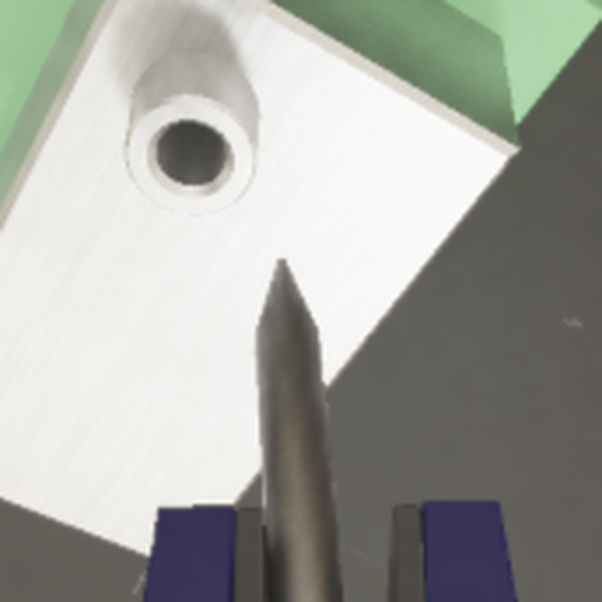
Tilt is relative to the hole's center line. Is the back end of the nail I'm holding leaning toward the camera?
No.
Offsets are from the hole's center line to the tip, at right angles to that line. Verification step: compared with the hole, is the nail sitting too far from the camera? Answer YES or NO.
YES
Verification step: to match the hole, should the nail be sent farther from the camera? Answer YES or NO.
NO
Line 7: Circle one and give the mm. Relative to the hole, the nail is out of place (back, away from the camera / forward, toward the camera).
Back, away from the camera, 2 mm
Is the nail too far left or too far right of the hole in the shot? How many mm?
Right, 9 mm
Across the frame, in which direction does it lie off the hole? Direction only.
right
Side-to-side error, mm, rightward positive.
9 mm
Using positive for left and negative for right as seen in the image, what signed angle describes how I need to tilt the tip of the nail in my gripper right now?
-5°
